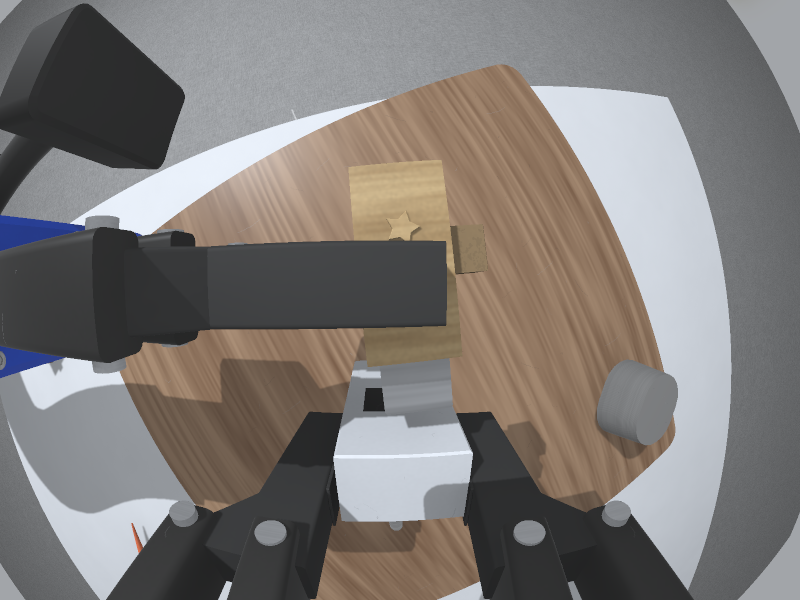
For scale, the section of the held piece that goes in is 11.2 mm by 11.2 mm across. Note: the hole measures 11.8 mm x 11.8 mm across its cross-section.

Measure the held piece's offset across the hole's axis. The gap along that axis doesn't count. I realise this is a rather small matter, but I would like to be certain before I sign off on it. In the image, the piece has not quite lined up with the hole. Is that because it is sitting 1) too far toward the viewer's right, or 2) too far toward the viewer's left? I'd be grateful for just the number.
1
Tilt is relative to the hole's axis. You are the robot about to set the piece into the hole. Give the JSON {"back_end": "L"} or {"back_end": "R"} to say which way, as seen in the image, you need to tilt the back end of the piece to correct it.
{"back_end": "R"}
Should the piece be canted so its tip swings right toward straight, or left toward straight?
Left
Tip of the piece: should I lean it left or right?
Left.
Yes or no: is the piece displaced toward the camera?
Yes
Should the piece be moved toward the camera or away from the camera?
away from the camera
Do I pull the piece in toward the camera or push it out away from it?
Push it out away from the camera, 12.3 mm.
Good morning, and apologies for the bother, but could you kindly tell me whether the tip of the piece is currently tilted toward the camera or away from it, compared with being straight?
Toward
